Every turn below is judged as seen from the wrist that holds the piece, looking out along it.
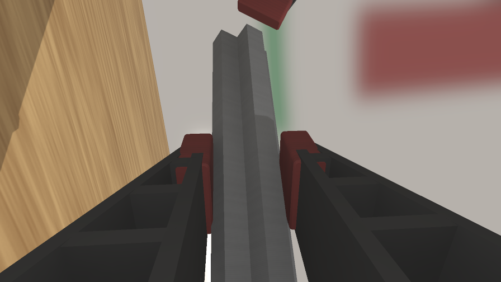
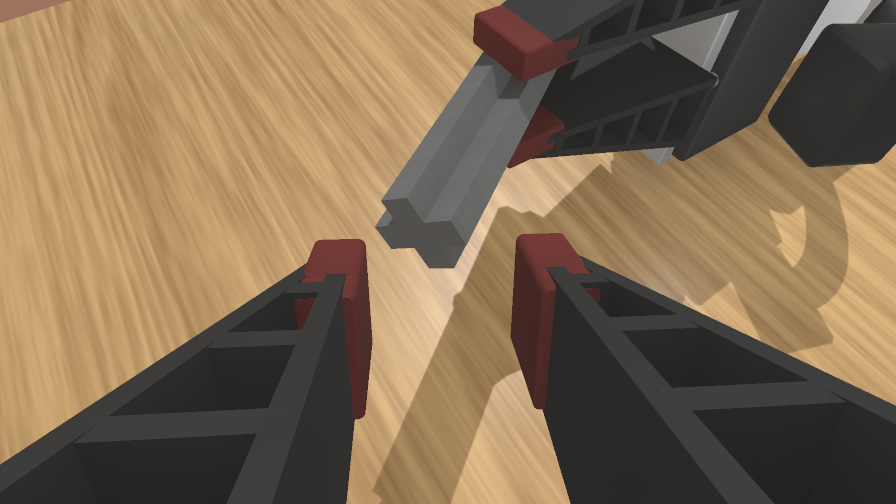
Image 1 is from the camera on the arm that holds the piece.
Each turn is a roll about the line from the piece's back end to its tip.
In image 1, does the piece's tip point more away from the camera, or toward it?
Away

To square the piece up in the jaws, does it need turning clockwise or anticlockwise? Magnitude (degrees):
31° anticlockwise
